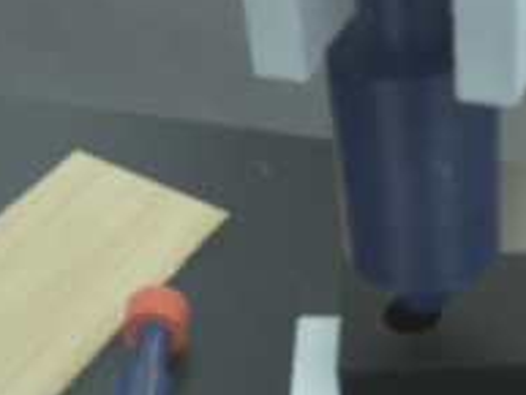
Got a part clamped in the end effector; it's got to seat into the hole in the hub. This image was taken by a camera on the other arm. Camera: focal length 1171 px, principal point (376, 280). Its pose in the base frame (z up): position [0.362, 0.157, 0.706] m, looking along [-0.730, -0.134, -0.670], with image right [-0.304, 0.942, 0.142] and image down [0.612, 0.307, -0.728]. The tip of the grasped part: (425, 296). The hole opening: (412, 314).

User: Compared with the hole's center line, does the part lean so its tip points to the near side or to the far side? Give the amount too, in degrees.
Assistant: 0 degrees
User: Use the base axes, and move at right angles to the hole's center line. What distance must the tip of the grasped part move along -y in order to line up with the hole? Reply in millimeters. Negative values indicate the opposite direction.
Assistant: 1.8
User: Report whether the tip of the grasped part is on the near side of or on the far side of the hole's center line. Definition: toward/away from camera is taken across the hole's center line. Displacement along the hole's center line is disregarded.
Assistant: Near side
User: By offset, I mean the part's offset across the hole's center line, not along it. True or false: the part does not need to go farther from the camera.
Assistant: False
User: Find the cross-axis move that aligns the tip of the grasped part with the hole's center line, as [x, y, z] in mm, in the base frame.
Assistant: [-1.1, -1.8, -0.4]
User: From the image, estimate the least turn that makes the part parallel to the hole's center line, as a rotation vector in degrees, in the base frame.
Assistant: [0, 0, 0]
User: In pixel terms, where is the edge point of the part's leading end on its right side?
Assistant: (452, 294)
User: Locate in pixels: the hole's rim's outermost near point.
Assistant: (413, 334)
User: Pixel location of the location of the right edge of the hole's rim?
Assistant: (441, 312)
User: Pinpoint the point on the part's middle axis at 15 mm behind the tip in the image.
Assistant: (418, 164)
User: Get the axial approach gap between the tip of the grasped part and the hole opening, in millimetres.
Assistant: 3.6
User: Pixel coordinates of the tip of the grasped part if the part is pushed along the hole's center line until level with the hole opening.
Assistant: (427, 324)
